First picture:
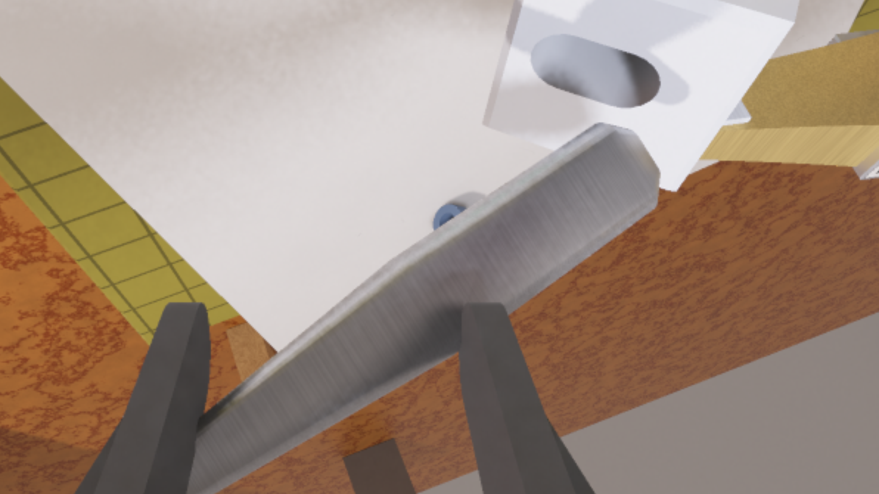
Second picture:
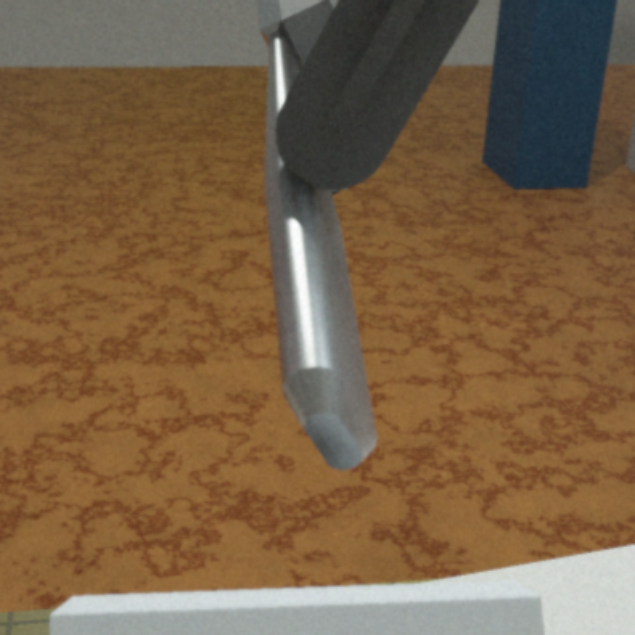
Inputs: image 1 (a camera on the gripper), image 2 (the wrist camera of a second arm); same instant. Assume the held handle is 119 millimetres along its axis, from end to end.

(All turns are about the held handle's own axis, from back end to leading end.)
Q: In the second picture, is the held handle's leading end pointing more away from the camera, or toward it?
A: Toward
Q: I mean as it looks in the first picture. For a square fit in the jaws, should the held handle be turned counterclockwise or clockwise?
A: Counterclockwise
